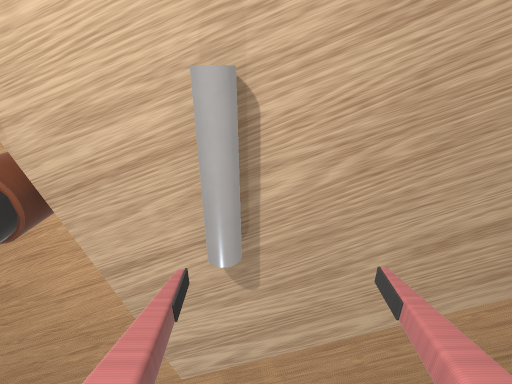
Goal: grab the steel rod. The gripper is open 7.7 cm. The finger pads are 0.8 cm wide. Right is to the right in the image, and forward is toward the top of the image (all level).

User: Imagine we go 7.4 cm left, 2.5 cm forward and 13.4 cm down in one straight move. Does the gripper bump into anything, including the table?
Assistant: No.
